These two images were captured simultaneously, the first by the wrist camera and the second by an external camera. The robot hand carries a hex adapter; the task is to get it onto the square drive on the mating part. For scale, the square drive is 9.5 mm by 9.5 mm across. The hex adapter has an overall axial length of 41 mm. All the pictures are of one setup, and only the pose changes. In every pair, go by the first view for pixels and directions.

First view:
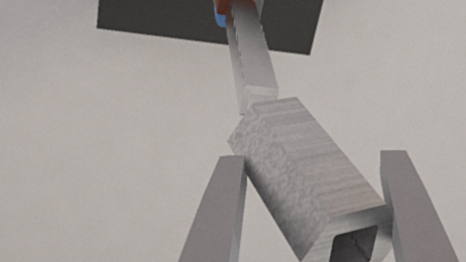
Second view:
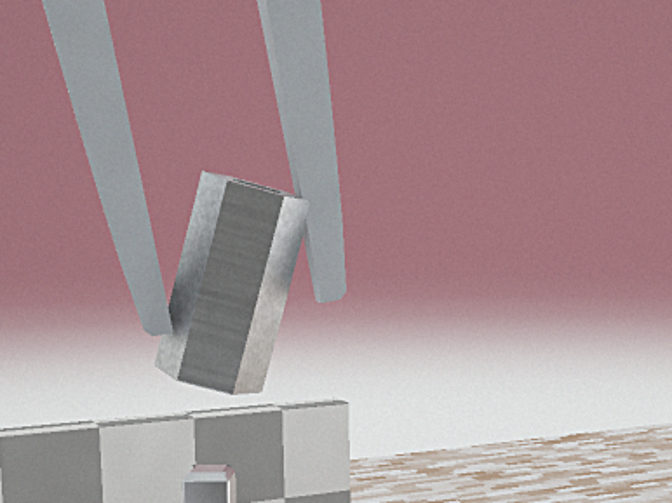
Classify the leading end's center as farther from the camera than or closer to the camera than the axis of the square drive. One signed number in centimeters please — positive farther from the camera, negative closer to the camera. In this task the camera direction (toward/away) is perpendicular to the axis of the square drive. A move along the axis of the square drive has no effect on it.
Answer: -0.26

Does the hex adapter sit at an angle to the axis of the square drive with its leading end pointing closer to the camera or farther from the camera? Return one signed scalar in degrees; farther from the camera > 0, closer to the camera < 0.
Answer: -5.4
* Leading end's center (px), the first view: [270, 133]
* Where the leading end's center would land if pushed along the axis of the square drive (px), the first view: [262, 96]
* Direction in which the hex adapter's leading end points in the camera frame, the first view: [-0.43, -0.48, 0.77]
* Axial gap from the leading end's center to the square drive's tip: 1.80 cm

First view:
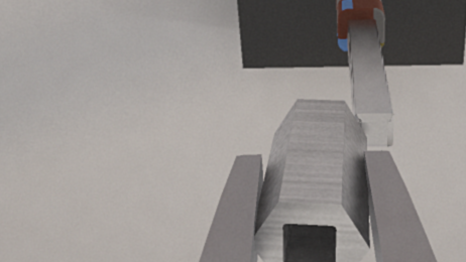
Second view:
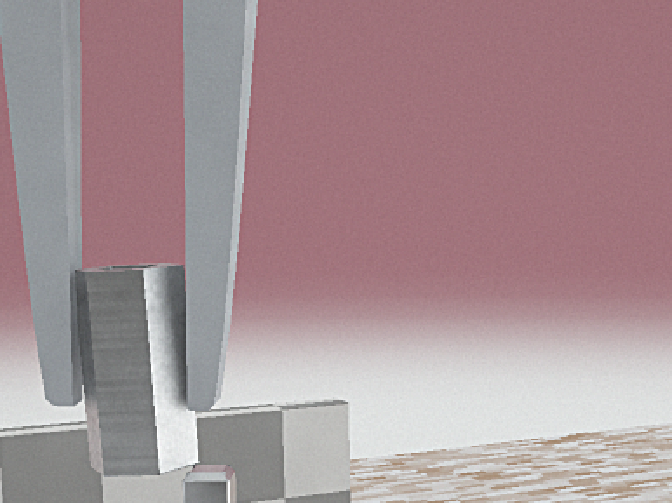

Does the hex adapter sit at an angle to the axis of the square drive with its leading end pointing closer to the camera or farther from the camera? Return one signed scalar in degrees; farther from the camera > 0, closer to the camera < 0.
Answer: 1.0
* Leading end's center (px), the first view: [320, 134]
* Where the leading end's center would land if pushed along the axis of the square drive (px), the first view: [320, 133]
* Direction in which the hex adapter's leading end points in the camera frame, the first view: [0.08, -0.43, 0.90]
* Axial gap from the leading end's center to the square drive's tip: 0.06 cm

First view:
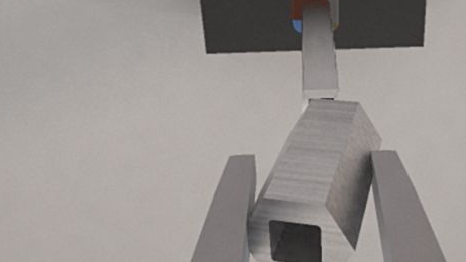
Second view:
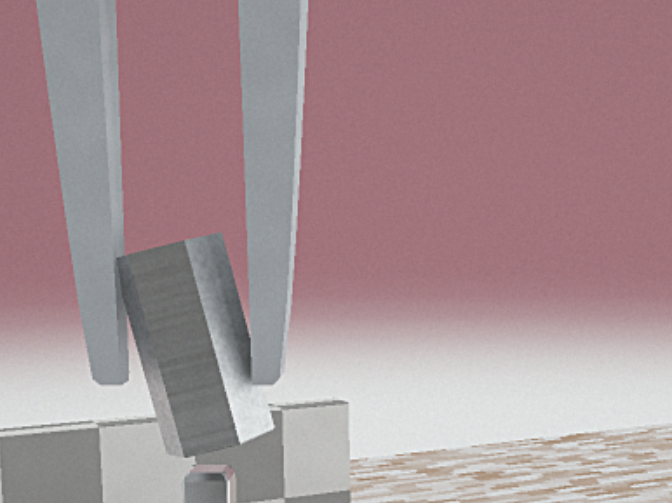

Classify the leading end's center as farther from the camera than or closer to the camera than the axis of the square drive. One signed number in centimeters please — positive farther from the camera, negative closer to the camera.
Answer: 0.39

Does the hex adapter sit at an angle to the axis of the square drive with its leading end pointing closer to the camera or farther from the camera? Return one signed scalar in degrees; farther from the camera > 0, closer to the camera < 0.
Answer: 2.6
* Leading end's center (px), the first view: [336, 134]
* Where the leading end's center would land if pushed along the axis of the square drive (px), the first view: [334, 121]
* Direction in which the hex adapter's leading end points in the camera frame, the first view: [0.23, -0.42, 0.88]
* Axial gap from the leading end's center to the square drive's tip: 0.62 cm

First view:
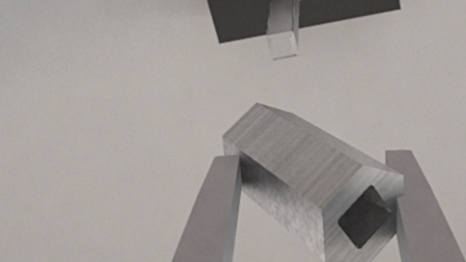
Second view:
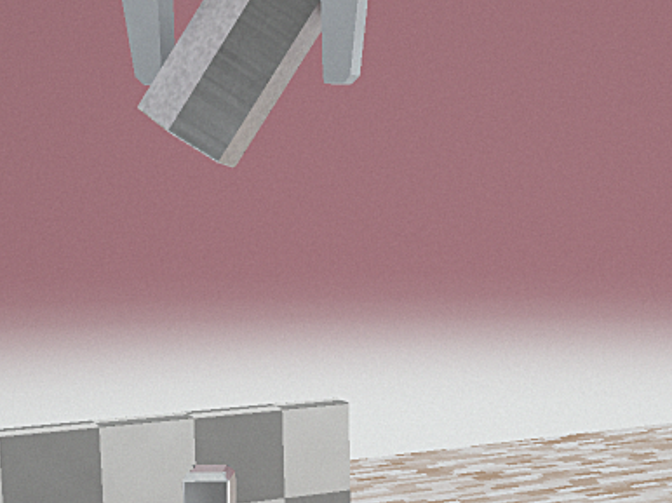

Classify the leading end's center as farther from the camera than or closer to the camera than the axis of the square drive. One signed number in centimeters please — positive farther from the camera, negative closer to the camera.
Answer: -0.31

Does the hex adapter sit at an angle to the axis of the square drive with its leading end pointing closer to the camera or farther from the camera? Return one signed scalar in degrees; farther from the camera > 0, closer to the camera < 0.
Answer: 12.0
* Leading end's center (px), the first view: [260, 144]
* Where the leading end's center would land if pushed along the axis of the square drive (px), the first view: [271, 38]
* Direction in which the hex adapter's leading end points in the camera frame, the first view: [-0.55, -0.26, 0.80]
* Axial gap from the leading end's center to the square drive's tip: 6.64 cm

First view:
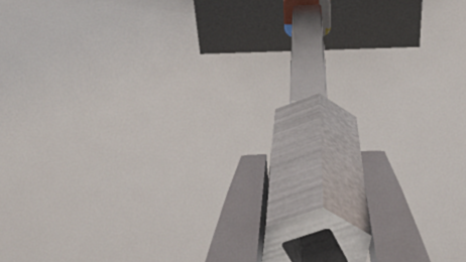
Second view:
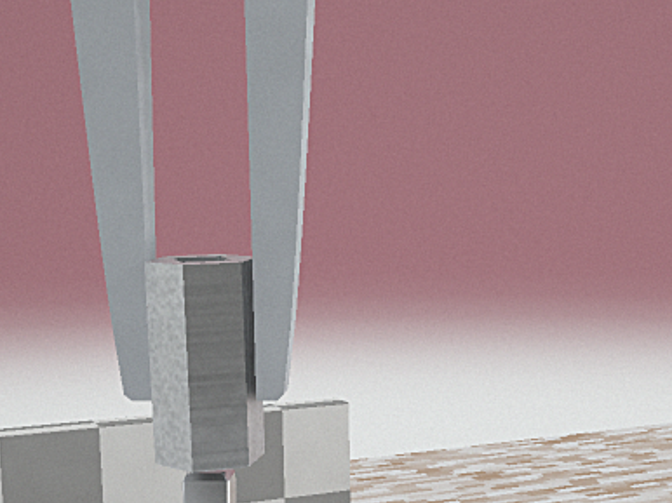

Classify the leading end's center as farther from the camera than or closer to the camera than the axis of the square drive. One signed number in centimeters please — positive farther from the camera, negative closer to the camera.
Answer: 0.18

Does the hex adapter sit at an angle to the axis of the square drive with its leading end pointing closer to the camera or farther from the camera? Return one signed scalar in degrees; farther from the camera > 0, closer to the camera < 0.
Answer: -1.1
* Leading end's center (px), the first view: [313, 131]
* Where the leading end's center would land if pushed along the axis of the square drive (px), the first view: [312, 126]
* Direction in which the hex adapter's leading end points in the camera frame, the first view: [0.01, -0.49, 0.87]
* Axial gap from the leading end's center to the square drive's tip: 0.24 cm

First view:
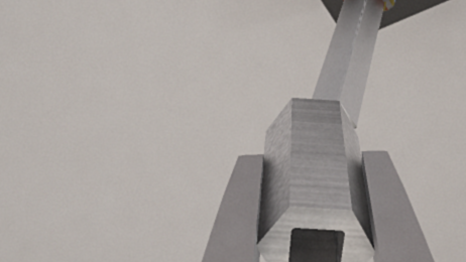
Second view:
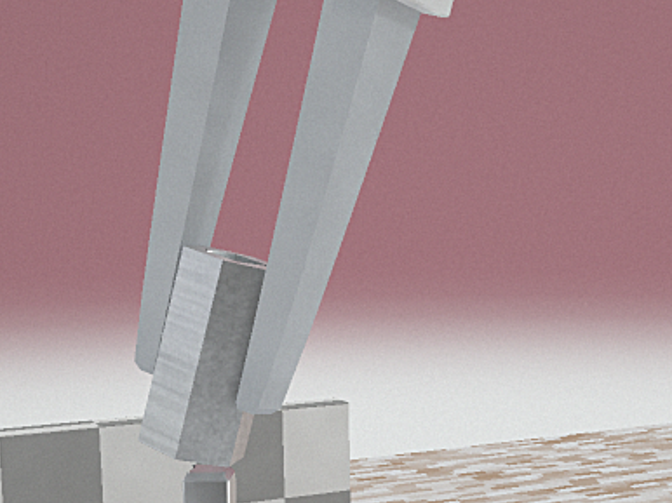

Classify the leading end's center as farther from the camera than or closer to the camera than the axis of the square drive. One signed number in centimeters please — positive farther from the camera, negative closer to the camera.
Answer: 0.15

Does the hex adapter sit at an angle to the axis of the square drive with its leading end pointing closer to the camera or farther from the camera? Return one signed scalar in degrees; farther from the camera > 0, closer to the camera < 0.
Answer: 11.4
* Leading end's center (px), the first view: [312, 133]
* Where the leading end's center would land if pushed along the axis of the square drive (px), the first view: [315, 124]
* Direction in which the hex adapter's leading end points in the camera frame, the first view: [0.00, -0.46, 0.89]
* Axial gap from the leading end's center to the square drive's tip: 0.36 cm
